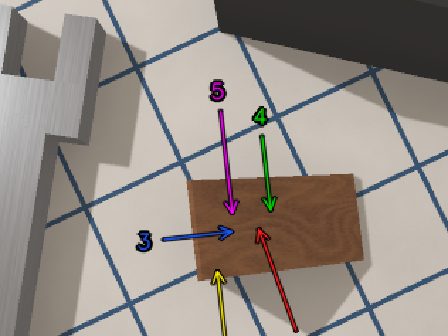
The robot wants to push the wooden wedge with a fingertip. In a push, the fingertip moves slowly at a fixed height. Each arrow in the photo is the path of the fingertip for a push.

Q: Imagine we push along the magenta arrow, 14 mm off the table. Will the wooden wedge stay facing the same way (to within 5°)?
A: No.
